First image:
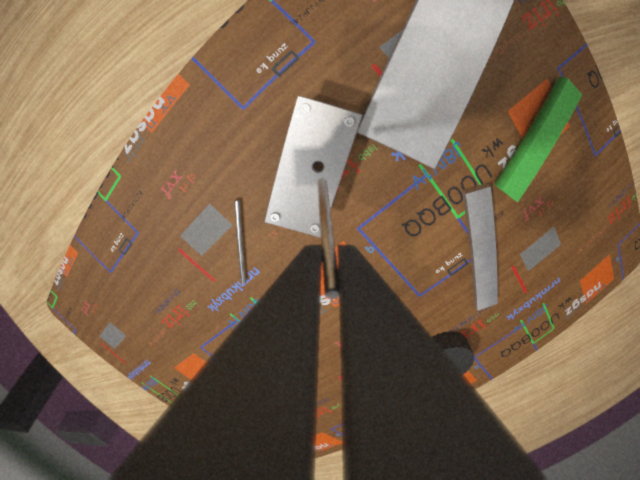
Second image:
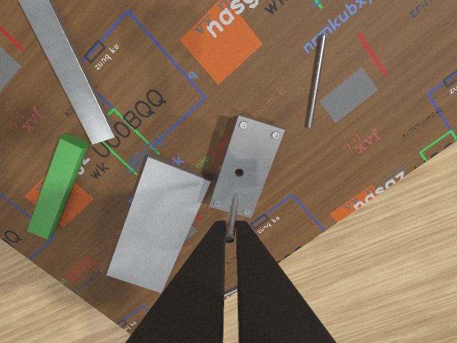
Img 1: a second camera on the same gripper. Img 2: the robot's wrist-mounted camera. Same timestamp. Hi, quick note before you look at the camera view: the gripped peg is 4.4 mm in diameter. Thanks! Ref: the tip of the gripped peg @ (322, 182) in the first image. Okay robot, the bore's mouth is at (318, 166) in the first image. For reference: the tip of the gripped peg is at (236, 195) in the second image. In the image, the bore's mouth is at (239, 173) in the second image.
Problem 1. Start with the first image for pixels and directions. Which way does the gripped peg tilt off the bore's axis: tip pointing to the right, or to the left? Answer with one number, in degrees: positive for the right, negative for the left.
-3.6
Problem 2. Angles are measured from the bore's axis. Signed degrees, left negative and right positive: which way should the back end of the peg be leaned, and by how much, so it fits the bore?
-3.6°
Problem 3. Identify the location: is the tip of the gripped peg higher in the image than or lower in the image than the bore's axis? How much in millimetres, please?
Higher, 2.0 mm
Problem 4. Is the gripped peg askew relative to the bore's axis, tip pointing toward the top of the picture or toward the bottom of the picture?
Up
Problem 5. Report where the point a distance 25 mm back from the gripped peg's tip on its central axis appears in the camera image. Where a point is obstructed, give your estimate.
(324, 212)
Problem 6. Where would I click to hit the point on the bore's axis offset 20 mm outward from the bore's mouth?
(316, 177)
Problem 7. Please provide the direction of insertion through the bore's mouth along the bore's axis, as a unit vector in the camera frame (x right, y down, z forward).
[0.02, -0.44, 0.90]
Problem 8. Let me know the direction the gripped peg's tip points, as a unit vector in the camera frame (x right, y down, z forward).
[-0.04, -0.59, 0.81]
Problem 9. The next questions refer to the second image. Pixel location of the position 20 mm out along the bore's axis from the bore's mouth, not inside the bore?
(239, 184)
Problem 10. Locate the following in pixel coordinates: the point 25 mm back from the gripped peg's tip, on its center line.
(234, 208)
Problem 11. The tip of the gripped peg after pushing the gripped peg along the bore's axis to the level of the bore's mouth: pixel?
(235, 175)
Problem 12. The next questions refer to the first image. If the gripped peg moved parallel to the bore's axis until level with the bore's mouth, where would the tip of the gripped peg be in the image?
(323, 163)
